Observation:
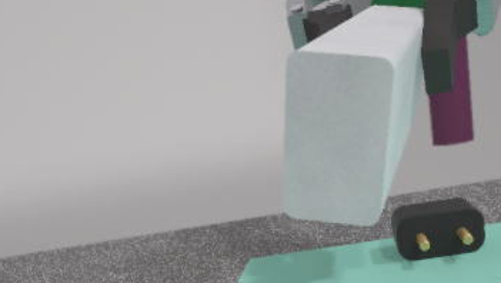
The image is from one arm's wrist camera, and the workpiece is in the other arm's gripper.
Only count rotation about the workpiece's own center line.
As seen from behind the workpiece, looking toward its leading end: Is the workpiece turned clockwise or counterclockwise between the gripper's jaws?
counterclockwise
